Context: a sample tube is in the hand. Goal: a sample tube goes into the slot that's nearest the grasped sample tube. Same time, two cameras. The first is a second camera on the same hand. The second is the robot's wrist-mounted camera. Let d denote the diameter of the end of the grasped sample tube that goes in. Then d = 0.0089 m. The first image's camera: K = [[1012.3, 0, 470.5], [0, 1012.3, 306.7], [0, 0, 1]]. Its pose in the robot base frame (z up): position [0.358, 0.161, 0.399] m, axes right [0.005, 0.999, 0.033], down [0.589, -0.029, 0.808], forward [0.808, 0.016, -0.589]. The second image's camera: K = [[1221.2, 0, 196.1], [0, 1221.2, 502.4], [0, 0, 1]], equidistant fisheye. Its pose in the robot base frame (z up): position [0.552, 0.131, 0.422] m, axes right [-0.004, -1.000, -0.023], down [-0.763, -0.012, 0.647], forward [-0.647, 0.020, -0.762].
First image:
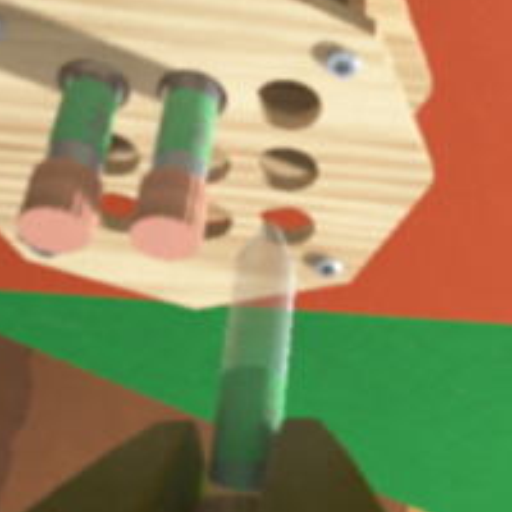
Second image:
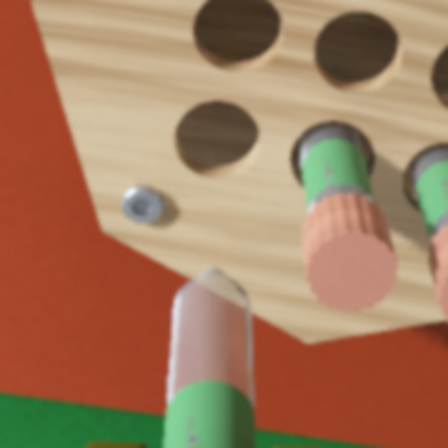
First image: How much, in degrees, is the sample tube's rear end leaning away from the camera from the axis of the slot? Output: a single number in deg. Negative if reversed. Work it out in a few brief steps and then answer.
Leading end at [270, 225]
30 mm back along its center line: [252, 388]
If it were straight, that would be at [252, 388]
The difference has a component of 0.0 px away from the camera
At about 3.72 px/mm, that's 0.0 / 3.72 = 0.0 mm
Its rear end leans asin(0.0 / 30) = 0° that way
Answer: 0
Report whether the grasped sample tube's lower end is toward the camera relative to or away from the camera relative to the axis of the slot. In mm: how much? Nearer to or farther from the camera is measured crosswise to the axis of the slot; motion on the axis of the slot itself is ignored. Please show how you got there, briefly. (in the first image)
The first image: leading end at [270, 225], slot at [288, 105]
The second image: leading end at [213, 274], slot at [217, 140]
Let g be the gap along the axis, d the offset away from the first image's camera, and s the offset to the right in the first image
s ≈ -0.8 mm
In the first image it looks 18.8 mm out along the axis: 0.68 g + 0.73 d = 18.8
In the second image it looks 16.3 mm out along the axis: 0.4 g - 0.9 d - 0.2 s = 16.3
Solving: g = 31.8 mm, d = -3.8 mm
Answer: 3.8 mm toward
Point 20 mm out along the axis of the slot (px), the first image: [279, 187]
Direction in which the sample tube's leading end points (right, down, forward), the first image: [-0.03, -0.81, 0.59]
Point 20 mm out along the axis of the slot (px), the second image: [215, 201]
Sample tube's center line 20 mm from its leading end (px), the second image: [211, 366]
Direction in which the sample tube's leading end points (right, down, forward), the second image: [0.02, -0.65, 0.76]
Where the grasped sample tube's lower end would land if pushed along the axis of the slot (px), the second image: [216, 165]
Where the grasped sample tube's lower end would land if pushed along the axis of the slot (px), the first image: [285, 87]
